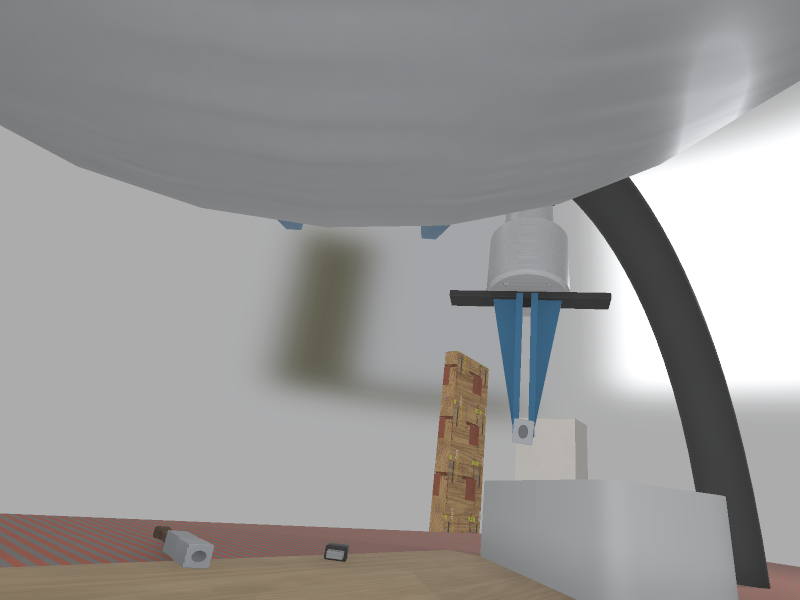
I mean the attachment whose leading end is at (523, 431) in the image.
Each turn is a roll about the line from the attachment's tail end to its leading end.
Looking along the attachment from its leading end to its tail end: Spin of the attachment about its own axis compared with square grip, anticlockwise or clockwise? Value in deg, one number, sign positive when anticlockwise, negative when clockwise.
-4

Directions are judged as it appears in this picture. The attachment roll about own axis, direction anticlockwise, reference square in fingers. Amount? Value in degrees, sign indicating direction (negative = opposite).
-4

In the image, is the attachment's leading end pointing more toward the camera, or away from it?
Toward
